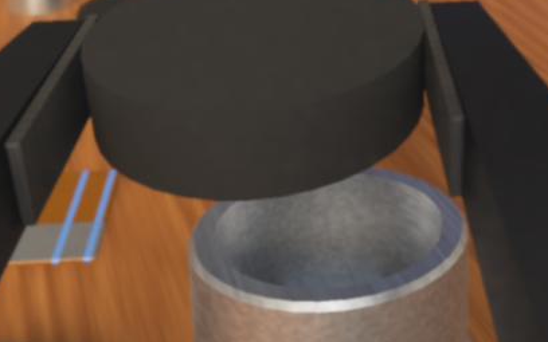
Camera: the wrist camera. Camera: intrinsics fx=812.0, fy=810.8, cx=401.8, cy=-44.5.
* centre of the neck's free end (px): x=329, y=223
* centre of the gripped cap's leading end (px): x=264, y=101
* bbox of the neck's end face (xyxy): [193, 165, 461, 302]
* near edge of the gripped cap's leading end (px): x=261, y=201
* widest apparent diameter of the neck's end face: 269 px
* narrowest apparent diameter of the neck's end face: 134 px
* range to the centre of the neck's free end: 12.7 cm
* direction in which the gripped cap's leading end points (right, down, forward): [0.01, 0.94, 0.35]
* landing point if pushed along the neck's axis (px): x=269, y=224
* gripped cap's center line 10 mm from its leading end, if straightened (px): x=261, y=34
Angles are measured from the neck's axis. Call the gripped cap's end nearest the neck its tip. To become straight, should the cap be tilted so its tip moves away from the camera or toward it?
It should be tilted so its tip moves toward the camera.
